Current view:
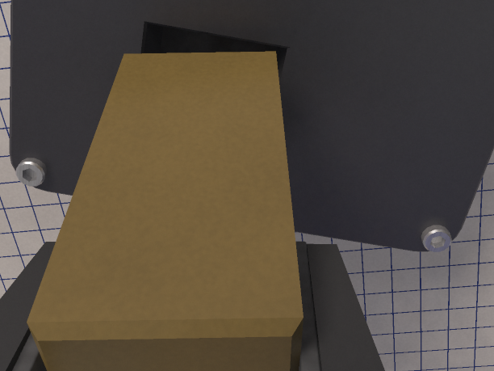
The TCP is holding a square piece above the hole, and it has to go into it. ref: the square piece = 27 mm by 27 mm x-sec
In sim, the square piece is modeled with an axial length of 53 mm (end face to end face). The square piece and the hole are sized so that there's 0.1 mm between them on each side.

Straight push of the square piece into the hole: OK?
Not yet. Tilt the square piece's rear end 5° left and 11° towards the camera, pivoting on its tip. Turn it 11° clockwise, as seen from its rear end. Then slide it straight in.

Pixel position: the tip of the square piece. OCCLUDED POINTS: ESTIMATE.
(204, 109)

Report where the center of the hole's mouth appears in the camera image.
(207, 100)

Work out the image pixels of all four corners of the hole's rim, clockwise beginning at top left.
(146, 24), (287, 49), (261, 169), (133, 147)

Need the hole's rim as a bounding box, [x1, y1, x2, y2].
[133, 24, 287, 169]

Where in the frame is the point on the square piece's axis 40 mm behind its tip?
(186, 296)

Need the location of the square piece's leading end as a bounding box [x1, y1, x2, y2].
[132, 53, 268, 157]

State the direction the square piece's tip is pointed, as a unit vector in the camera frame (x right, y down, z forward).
[-0.01, -0.54, 0.84]

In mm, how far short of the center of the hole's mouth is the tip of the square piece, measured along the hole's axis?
4.0 mm

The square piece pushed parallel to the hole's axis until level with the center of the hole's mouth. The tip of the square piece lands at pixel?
(206, 100)
